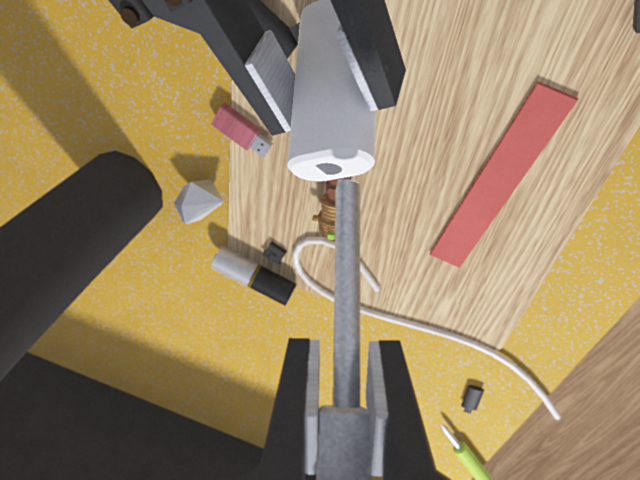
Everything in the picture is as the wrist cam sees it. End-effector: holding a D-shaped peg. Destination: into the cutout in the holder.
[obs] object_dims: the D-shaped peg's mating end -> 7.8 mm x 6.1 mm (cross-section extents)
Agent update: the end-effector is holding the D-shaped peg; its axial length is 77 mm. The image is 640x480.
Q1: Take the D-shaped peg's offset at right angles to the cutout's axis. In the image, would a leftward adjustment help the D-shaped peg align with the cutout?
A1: Yes
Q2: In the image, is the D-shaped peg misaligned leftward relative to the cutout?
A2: No
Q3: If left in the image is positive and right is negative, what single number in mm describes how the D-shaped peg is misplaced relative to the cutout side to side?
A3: -4.8 mm
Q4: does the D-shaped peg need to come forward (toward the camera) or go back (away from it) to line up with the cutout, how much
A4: back, 7.6 mm
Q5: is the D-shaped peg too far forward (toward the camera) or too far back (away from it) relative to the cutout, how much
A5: too far forward, 7.6 mm
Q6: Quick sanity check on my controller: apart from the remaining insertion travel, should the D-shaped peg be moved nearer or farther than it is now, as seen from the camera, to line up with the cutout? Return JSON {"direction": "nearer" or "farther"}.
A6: {"direction": "farther"}
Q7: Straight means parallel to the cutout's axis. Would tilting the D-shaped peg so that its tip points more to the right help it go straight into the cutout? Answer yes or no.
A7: yes
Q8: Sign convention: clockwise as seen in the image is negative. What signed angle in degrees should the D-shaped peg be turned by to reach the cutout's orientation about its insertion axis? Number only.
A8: 32
